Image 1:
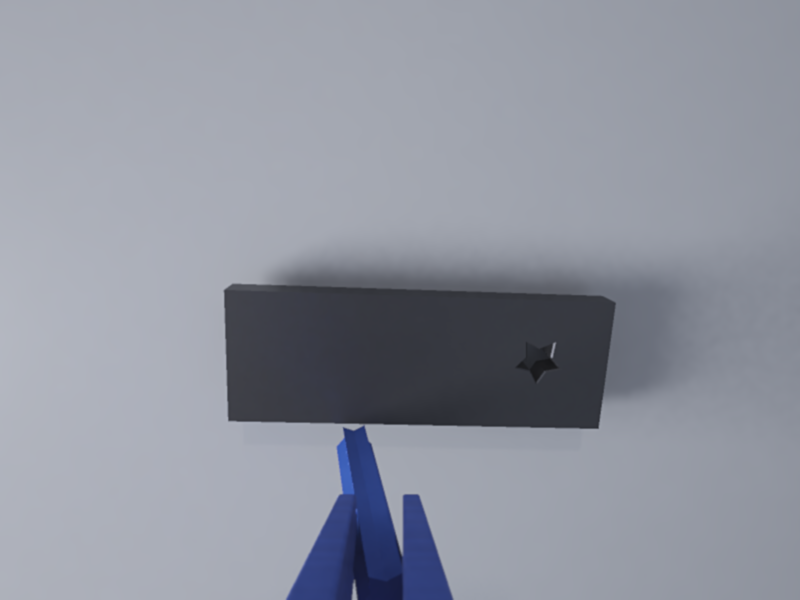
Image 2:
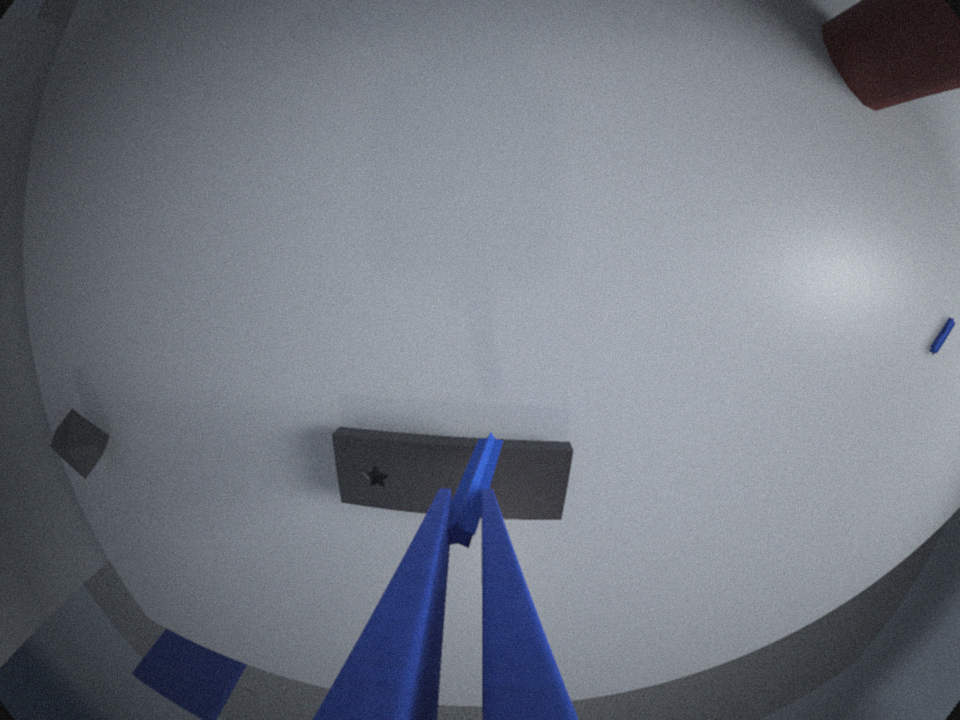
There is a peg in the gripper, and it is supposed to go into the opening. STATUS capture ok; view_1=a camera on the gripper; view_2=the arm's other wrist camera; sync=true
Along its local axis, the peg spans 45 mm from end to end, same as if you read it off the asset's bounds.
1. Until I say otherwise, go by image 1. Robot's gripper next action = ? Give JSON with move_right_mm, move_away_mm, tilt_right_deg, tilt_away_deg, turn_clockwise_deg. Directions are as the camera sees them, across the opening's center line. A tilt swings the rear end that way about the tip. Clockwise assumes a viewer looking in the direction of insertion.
{"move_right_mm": 42.9, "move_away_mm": -3.9, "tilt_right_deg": -8, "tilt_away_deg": -2, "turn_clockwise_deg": 2}
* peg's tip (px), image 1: (353, 439)
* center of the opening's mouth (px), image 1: (538, 361)
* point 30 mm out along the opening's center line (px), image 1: (594, 424)
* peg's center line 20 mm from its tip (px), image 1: (364, 491)
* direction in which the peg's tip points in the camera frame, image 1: [-0.18, -0.21, 0.96]
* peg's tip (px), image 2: (490, 443)
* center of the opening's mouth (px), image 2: (375, 477)
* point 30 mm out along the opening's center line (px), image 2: (346, 530)
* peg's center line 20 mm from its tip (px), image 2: (479, 476)
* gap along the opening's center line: 2.1 mm
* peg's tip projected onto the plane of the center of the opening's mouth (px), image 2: (491, 440)
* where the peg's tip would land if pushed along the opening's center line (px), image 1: (354, 435)

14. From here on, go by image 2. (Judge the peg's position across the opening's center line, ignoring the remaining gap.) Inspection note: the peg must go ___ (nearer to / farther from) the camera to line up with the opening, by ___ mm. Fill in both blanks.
Farther from, 28.7 mm

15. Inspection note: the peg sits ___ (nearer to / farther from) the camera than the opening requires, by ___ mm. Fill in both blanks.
Nearer to, 28.7 mm
